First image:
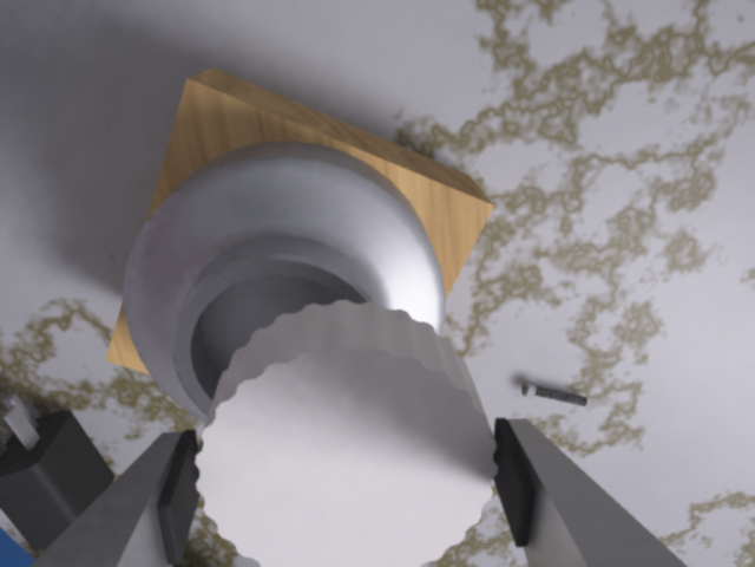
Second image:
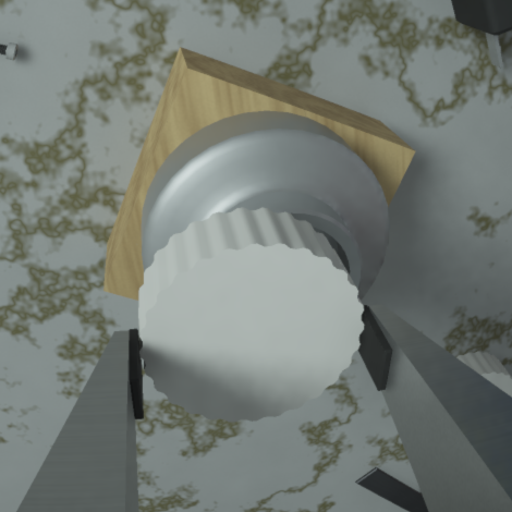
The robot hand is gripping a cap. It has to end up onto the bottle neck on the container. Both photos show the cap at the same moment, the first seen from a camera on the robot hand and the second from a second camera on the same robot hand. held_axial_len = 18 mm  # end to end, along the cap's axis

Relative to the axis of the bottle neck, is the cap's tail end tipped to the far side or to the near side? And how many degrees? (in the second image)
0°
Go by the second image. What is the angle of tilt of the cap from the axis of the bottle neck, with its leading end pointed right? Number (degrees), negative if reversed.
0
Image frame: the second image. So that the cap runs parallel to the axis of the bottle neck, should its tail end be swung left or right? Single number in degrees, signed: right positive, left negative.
0
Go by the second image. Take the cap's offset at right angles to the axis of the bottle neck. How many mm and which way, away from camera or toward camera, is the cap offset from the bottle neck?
10.4 mm toward the camera.
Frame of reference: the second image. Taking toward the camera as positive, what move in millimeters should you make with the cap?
-10.4 mm
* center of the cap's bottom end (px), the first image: (347, 418)
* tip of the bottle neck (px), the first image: (281, 356)
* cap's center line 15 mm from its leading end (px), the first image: (348, 466)
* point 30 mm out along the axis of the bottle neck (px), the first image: (267, 441)
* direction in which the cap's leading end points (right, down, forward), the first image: [-0.06, -0.40, 0.91]
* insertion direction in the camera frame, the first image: [-0.06, -0.40, 0.91]
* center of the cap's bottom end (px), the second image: (242, 300)
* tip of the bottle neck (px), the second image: (284, 285)
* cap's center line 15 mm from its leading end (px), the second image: (252, 334)
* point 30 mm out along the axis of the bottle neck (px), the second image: (309, 347)
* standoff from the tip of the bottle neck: 15.0 mm
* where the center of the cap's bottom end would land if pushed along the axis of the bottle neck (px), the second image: (234, 271)
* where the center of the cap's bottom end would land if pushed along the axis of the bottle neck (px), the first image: (346, 379)
